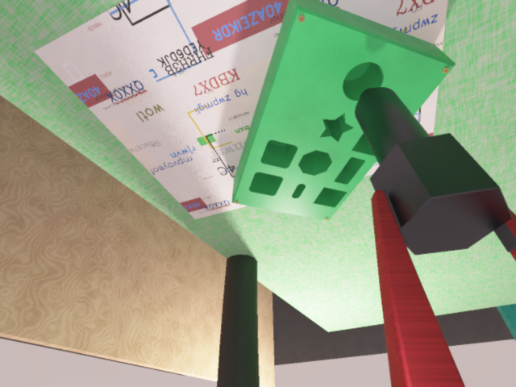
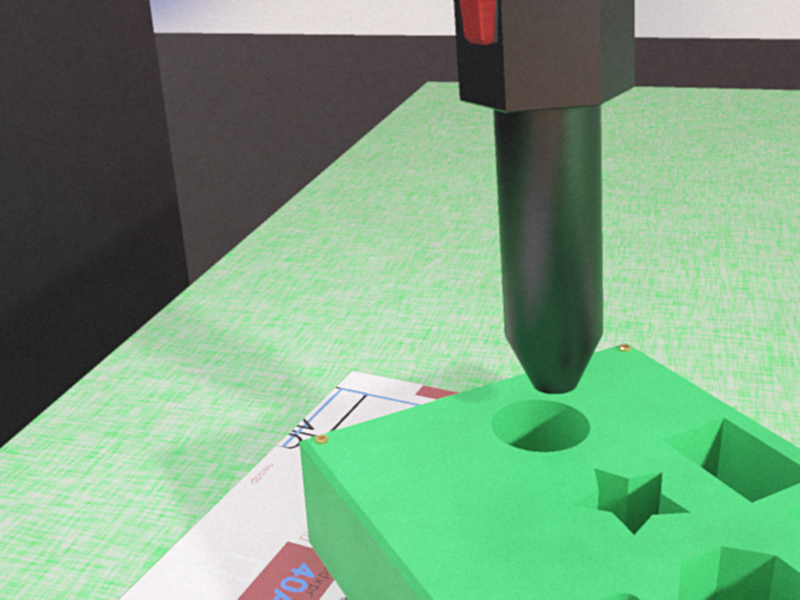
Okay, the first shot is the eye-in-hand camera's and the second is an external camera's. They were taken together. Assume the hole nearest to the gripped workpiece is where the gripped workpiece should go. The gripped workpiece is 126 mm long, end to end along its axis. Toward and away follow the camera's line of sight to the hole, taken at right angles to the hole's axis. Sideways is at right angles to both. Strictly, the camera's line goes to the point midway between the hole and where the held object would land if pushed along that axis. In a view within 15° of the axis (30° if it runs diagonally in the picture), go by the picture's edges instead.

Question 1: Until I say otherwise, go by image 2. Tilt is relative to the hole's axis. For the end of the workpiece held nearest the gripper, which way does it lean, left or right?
left
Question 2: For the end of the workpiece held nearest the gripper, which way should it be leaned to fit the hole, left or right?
right
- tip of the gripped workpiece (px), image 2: (555, 384)
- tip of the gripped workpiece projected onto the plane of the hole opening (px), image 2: (553, 426)
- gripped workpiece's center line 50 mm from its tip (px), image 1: (391, 131)
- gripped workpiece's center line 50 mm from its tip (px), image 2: (550, 228)
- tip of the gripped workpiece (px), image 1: (369, 96)
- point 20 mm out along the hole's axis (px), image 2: (541, 368)
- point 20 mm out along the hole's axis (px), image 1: (369, 95)
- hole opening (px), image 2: (540, 424)
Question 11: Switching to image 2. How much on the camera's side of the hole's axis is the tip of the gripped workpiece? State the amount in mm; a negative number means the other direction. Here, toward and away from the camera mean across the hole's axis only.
0.7
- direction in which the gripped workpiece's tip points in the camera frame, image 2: [0.09, 0.92, 0.37]
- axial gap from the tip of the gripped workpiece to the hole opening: 15.1 mm
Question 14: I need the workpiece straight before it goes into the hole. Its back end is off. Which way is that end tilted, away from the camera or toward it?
Away from the camera.
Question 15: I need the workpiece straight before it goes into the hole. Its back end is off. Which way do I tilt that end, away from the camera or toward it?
Toward the camera.
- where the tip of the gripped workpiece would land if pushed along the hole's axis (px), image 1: (364, 87)
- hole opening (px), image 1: (362, 82)
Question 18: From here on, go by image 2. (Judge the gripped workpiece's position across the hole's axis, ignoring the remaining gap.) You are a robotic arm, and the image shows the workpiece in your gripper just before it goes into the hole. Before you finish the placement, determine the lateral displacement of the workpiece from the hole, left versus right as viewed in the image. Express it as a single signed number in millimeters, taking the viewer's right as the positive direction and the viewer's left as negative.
+4.1 mm
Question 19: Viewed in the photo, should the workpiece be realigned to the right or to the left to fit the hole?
Left
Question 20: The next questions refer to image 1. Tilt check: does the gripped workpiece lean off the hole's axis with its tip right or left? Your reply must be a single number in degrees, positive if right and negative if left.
-2
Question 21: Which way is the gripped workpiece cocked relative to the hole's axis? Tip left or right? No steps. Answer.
left
